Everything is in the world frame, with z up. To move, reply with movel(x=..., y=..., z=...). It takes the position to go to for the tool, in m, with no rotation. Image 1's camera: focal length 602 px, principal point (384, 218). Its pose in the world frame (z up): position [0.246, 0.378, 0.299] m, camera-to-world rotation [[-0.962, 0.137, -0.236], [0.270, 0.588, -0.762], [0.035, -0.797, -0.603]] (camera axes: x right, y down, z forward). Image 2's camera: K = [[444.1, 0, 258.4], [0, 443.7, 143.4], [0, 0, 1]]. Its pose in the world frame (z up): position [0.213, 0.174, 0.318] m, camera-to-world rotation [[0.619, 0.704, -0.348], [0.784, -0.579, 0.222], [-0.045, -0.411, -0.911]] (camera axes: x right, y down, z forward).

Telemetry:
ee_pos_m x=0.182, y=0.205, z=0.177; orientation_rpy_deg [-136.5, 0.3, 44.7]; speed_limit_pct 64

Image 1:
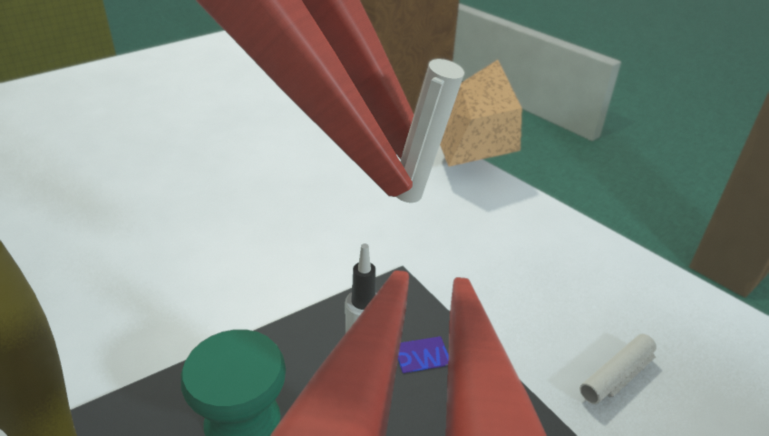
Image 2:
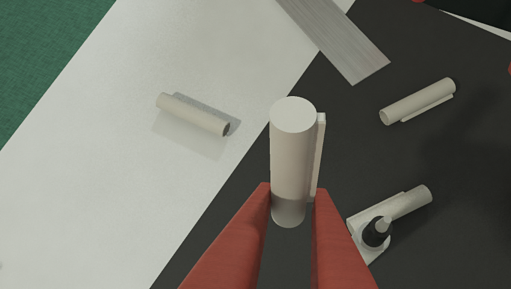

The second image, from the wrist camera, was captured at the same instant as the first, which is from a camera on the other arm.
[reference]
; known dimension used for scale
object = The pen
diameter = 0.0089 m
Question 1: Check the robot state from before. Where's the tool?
x=0.182, y=0.205, z=0.177

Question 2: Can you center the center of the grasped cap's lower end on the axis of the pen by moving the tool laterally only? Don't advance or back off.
movel(x=0.205, y=0.230, z=0.177)

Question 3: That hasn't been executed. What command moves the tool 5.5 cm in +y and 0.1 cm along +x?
movel(x=0.183, y=0.260, z=0.177)
